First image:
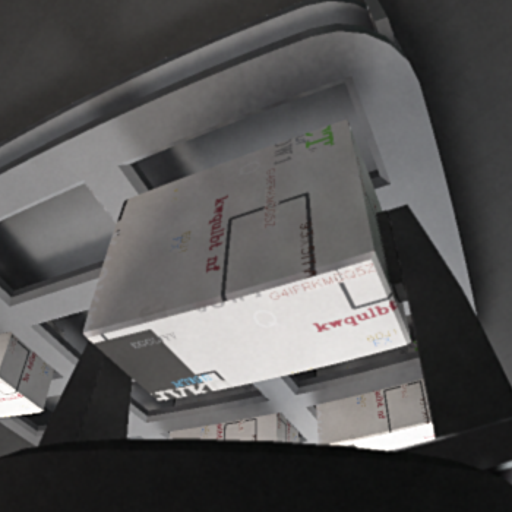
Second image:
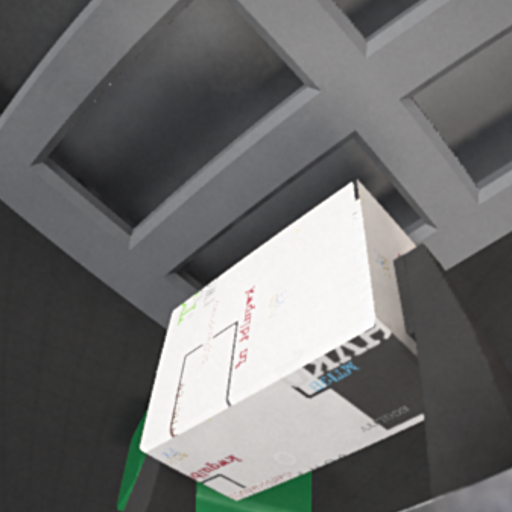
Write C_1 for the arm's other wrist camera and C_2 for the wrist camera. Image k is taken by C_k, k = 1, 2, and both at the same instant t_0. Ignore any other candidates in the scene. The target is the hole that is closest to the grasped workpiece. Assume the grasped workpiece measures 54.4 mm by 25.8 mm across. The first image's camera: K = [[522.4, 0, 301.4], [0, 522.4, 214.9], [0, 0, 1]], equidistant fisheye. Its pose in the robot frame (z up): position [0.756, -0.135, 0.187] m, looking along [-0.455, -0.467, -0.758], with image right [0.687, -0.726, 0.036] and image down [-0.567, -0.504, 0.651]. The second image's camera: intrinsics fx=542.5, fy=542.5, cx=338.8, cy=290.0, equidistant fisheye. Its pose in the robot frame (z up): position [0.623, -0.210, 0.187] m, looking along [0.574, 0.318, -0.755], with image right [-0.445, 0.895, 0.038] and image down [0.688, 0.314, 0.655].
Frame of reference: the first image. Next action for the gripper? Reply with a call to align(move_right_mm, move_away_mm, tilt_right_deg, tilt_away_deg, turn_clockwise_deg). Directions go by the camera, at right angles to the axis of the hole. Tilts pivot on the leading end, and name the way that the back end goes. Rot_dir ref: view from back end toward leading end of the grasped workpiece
align(0.1, 0.2, 0, 0, 0)
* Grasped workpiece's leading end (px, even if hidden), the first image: (252, 201)
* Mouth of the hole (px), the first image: (254, 173)
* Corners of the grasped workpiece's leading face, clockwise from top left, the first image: (129, 199), (344, 121), (376, 204), (180, 266)
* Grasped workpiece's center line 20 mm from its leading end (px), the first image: (249, 264)
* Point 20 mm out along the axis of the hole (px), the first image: (251, 228)
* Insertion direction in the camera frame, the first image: [-0.04, -0.65, 0.76]
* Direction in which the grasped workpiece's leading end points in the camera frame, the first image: [-0.04, -0.65, 0.76]
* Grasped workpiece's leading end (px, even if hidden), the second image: (294, 284)
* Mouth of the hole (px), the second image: (295, 253)
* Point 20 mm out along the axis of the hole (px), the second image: (292, 310)
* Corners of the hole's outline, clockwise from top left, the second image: (173, 277), (353, 142), (427, 228), (251, 338)
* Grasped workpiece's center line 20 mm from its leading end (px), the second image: (292, 349)
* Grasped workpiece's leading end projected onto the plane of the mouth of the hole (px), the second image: (295, 253)
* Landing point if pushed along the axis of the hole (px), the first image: (254, 173)
